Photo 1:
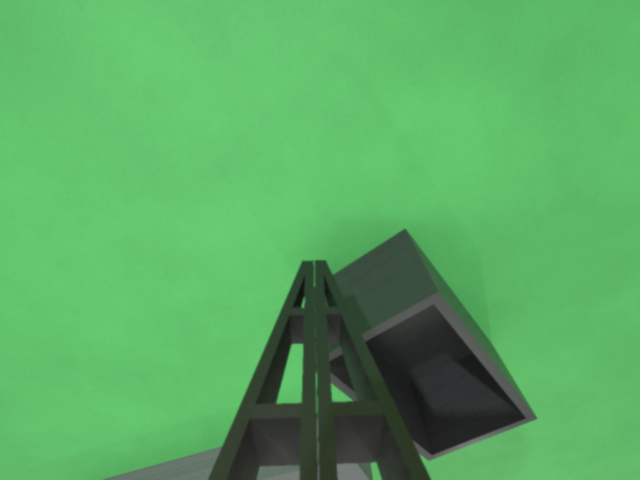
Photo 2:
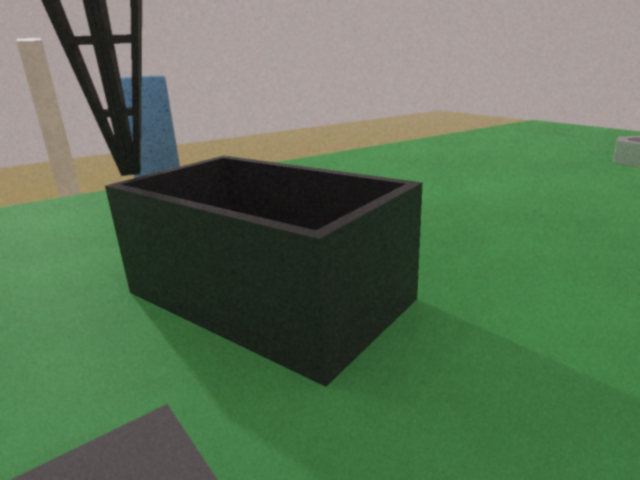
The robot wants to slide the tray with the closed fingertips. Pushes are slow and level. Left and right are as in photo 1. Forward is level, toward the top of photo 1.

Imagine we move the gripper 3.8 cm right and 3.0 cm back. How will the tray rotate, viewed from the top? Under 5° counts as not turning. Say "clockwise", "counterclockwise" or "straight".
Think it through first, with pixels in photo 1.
The push goes from (314, 266) to (411, 327).
In photo 1, it goes mostly right.
The center of mass is at (415, 345). Projected to the push's height, it's at (428, 381).
The push's line passes above the center of mass.
Pushing right, above the center of mass, turns it clockwise.
Answer: clockwise

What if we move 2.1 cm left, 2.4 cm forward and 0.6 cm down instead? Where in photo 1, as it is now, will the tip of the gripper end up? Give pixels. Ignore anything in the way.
(246, 196)

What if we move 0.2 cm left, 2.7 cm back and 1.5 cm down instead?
(308, 297)

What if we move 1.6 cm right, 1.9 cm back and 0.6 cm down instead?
(356, 297)
